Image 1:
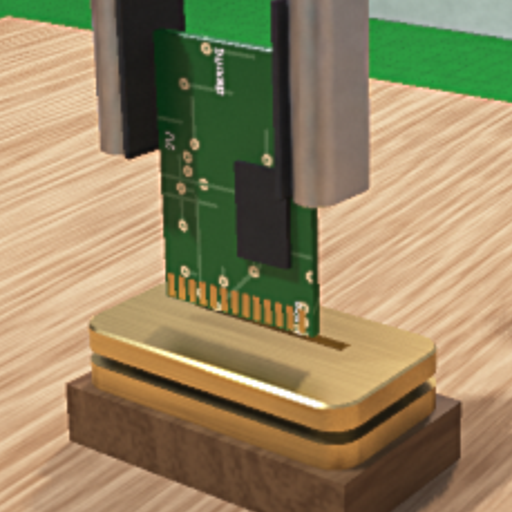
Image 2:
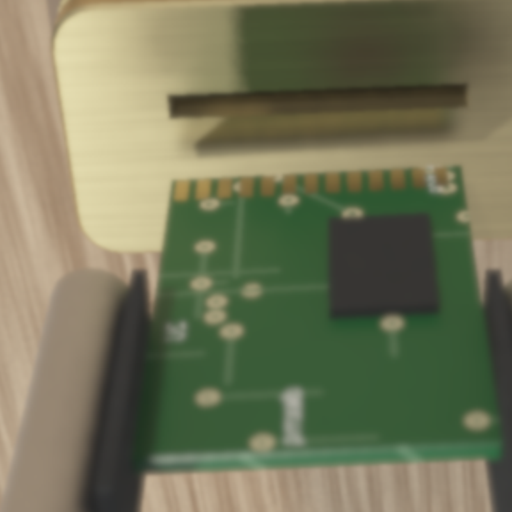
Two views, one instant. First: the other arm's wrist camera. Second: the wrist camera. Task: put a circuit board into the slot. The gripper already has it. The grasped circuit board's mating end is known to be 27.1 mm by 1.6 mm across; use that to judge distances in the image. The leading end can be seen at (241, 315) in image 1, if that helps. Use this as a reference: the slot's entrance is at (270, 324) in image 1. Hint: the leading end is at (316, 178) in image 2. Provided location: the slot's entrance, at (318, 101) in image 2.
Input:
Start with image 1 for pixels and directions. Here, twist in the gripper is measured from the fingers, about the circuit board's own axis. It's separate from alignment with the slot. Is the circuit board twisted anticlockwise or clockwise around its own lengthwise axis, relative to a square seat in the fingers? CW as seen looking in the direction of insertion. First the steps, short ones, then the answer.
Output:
Across its leading end, its midline runs from (170, 295) to (316, 336)
Square in the fingers, that would run from (174, 293) to (313, 338)
So it's rolled about 3° anticlockwise
=> Anticlockwise
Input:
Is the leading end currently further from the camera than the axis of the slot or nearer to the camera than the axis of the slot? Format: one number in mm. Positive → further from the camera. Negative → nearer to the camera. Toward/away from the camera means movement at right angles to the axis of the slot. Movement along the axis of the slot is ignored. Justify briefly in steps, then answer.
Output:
Image 1: leading end at (241, 315), slot at (270, 324)
Image 2: leading end at (316, 178), slot at (318, 101)
Let g be the gap along the axis, d the offset away from image 1's camera, and s the offset to the right in image 1
s ≈ -4.2 mm
In image 1 it looks 1.5 mm out along the axis: 0.91 g + 0.42 d = 1.5
In image 2 it looks 7.1 mm out along the axis: 0.46 g - 0.67 d - 0.58 s = 7.1
Solving: g = 3.7 mm, d = -4.4 mm
=> -4.4
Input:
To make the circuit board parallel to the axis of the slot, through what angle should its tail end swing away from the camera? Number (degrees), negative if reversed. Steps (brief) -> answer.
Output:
If it were straight, the circuit board would be seen about 65° from end-on
It's seen about 66° from end-on
Its tail end leans 66 - 65 = 1° further from the camera, so its leading end points nearer to the camera
=> -1
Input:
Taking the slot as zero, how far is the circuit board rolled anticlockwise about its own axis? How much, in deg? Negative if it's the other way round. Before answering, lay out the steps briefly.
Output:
Across its leading end, its midline runs from (170, 295) to (316, 336)
Matched to the slot, that would run from (171, 294) to (315, 337)
So it's rolled about 1° anticlockwise
=> +1
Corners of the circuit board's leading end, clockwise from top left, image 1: (166, 297), (173, 293), (320, 334), (313, 338)
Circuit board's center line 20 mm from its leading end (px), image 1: (236, 185)
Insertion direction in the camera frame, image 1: [-0.01, 0.94, 0.34]
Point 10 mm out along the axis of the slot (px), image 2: (319, 154)
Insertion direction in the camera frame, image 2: [-0.01, -0.62, 0.78]
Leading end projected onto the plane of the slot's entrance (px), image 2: (316, 159)
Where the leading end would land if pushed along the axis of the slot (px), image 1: (242, 338)
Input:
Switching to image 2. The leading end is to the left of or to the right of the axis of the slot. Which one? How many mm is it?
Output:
Left, 0.3 mm
